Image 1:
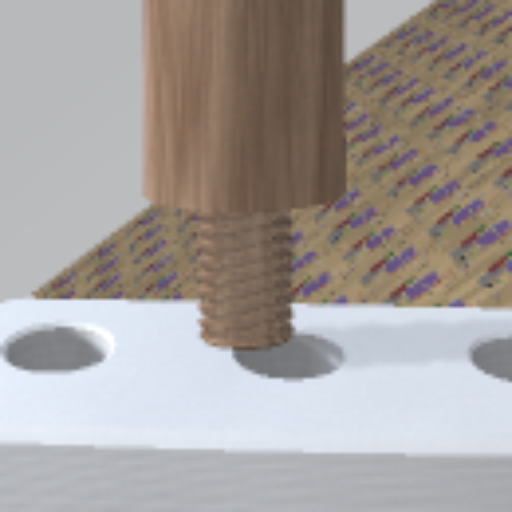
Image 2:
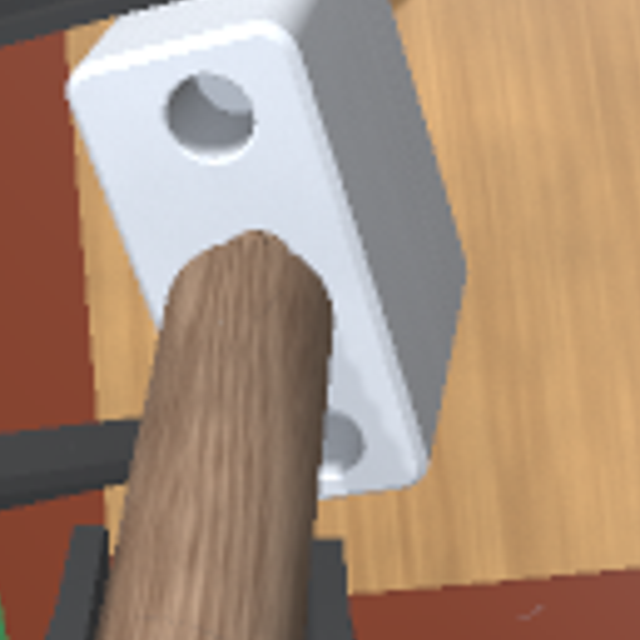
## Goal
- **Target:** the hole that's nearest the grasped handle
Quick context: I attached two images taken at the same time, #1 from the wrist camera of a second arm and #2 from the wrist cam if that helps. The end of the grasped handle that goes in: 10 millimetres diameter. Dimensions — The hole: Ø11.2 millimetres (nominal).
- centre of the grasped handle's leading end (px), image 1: (246, 337)
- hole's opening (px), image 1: (291, 351)
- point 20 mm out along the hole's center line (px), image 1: (294, 166)
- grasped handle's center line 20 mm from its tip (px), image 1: (244, 143)
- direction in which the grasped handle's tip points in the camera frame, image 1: [0.00, 0.96, 0.27]
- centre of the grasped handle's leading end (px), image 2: (257, 264)
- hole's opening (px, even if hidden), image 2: (268, 289)
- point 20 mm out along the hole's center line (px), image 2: (234, 373)
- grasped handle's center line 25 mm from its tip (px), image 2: (243, 359)
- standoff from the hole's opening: 1 mm
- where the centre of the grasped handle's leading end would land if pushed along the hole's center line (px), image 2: (259, 258)
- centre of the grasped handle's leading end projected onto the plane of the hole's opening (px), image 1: (246, 350)
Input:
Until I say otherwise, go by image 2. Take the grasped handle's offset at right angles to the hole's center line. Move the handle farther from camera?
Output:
Yes
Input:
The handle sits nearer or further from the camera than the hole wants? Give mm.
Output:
Nearer, 4 mm.
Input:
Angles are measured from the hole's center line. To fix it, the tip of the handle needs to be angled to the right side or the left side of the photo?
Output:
It needs to be angled to the right side.
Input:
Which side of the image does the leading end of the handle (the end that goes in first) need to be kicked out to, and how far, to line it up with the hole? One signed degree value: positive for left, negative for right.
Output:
-7°
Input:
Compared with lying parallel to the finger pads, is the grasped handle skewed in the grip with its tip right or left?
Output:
right
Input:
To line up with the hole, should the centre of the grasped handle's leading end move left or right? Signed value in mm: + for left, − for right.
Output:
-3
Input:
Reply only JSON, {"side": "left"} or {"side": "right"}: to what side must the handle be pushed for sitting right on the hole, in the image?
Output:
{"side": "right"}
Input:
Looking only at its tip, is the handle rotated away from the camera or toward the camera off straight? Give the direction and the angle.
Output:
Away from the camera, 7°
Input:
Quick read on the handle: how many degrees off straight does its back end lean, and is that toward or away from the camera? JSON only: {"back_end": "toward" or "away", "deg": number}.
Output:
{"back_end": "toward", "deg": 7}
